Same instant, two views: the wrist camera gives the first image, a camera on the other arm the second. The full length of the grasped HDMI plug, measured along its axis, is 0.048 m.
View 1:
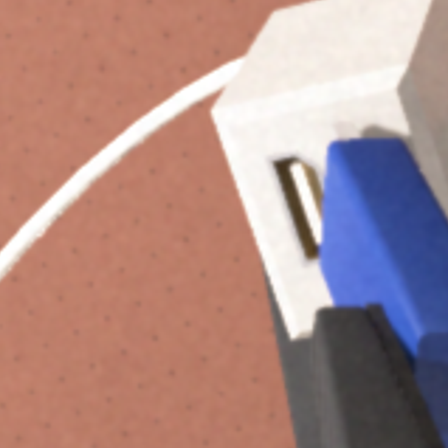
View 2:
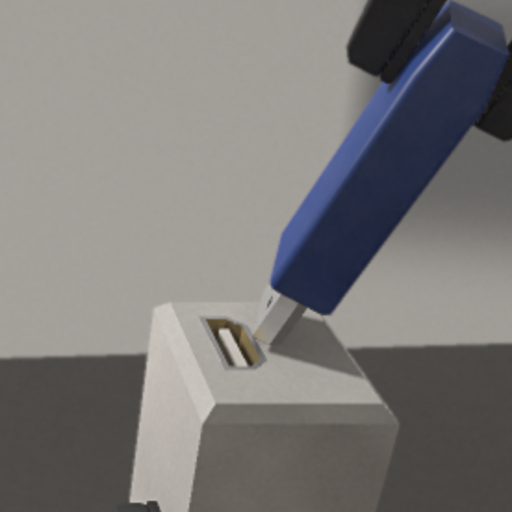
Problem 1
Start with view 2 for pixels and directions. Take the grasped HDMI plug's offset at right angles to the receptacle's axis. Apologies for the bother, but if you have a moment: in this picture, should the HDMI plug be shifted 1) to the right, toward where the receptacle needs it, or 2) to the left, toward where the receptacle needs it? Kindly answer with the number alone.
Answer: 2

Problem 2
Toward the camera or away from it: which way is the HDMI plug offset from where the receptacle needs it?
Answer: Away

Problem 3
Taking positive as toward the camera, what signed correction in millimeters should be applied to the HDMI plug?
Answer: +6.2 mm

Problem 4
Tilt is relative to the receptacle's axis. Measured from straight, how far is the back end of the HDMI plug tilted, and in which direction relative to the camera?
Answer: 4°, toward the camera

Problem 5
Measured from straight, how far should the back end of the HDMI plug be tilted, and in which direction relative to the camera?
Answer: 4°, away from the camera

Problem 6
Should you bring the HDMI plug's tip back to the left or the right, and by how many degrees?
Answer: The right, 21°

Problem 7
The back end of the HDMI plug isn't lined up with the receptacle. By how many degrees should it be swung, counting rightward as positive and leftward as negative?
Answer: -21°

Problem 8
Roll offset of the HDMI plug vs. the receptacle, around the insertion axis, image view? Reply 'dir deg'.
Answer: cw 21

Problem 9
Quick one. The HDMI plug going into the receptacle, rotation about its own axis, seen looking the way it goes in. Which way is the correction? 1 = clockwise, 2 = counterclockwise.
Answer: 2
